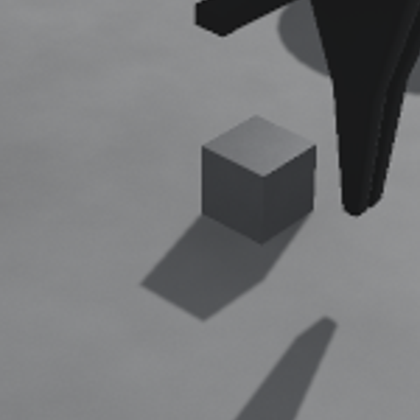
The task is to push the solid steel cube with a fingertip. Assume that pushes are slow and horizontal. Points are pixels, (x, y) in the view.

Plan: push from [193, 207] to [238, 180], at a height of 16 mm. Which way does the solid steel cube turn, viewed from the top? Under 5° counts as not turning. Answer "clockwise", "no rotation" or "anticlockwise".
no rotation
